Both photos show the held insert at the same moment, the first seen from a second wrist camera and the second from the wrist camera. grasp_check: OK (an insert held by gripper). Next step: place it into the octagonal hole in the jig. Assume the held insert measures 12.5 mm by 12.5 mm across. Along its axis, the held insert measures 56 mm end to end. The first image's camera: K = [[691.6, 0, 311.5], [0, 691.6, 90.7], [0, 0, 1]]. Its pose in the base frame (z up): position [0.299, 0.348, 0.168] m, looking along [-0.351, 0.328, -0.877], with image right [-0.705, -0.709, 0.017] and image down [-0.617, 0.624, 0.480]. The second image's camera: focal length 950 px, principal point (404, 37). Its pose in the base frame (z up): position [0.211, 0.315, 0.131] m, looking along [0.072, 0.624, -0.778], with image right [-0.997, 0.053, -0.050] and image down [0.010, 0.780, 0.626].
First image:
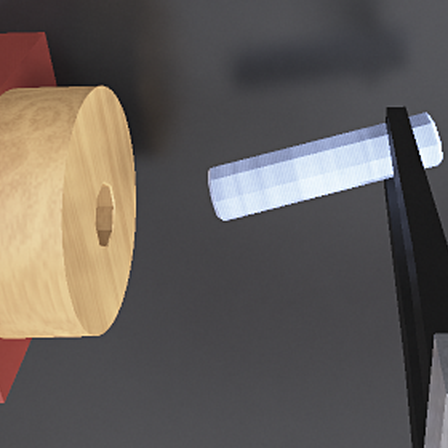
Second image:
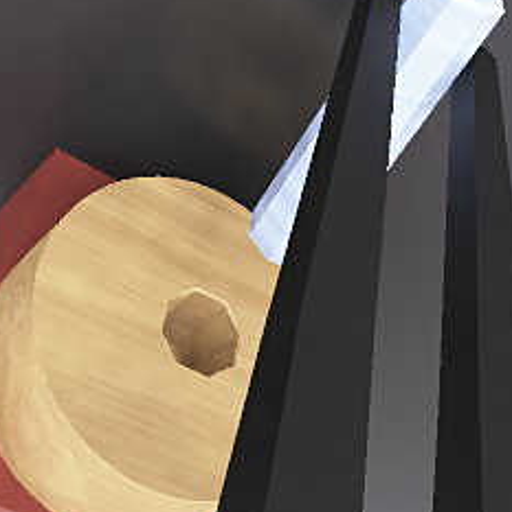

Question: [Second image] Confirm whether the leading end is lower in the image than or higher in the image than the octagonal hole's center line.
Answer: Higher
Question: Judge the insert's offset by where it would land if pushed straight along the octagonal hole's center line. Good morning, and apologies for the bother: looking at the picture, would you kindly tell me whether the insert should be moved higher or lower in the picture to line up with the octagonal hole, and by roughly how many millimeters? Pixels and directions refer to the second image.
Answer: Lower, by 3.7 mm
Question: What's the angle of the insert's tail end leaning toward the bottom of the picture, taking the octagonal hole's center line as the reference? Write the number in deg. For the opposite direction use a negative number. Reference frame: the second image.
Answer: -13
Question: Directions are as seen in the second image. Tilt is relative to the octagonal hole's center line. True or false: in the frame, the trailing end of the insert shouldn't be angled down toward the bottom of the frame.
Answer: False
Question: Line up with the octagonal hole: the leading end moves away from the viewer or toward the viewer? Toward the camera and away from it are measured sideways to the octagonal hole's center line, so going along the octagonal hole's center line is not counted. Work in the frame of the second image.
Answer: Toward
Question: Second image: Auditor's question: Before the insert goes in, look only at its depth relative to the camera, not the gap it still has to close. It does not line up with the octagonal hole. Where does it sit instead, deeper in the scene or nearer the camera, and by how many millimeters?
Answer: Deeper in the scene, 2.1 mm
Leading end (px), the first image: (214, 195)
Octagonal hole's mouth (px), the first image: (105, 215)
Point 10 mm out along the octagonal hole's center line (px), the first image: (147, 213)
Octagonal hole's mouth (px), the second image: (202, 331)
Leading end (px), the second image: (283, 240)
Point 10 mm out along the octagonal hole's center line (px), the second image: (235, 306)
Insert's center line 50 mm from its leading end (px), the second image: (445, 9)
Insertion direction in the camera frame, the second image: [-0.65, 0.57, 0.50]
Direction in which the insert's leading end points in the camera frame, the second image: [-0.50, 0.74, 0.46]
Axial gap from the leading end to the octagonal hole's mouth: 0.0256 m
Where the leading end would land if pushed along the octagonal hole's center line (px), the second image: (198, 307)
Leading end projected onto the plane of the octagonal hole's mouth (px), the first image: (108, 198)
